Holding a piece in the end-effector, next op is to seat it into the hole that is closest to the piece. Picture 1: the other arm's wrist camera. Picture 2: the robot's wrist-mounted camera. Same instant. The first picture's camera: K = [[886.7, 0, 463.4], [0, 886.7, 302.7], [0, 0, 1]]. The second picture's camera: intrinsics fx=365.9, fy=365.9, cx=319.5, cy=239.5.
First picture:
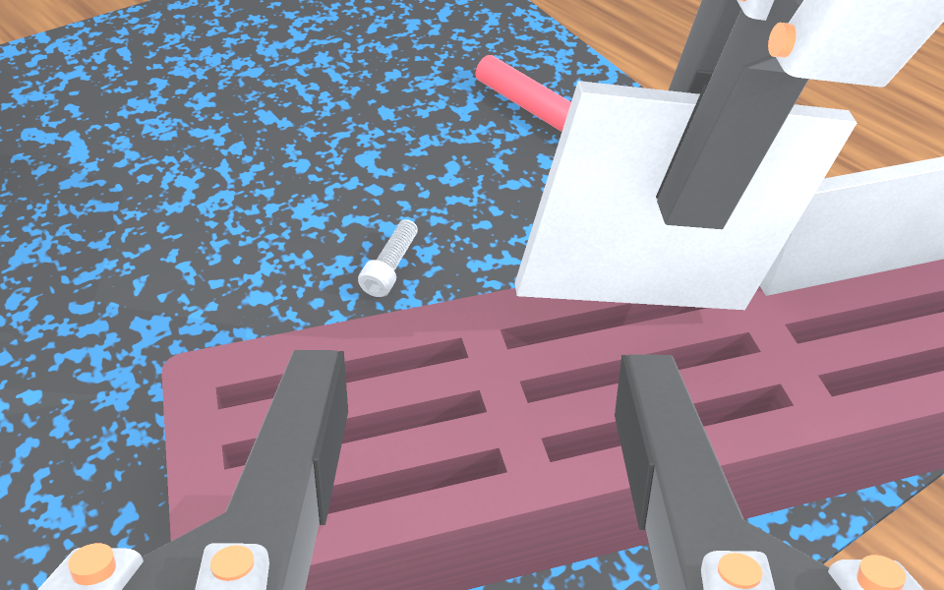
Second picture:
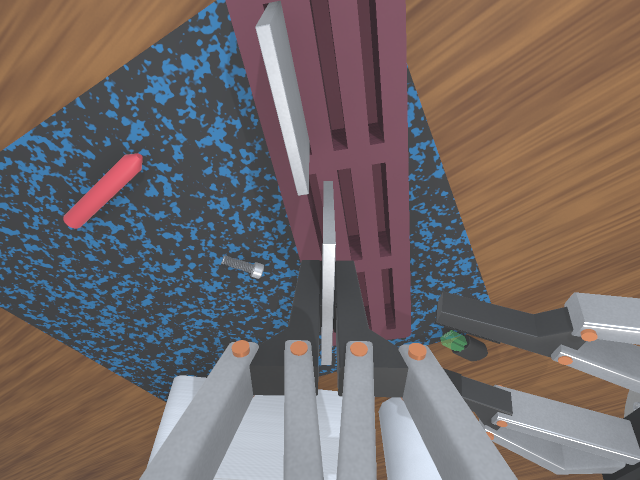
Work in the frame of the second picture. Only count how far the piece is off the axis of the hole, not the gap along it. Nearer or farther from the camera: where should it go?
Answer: farther
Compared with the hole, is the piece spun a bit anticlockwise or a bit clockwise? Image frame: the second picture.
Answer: clockwise
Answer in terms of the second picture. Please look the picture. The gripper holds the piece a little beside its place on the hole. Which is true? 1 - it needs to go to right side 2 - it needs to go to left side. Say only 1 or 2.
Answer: 2
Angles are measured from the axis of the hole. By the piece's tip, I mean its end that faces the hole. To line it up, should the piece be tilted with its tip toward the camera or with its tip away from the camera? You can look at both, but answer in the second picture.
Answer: Tilt it 10° with its tip toward the camera.
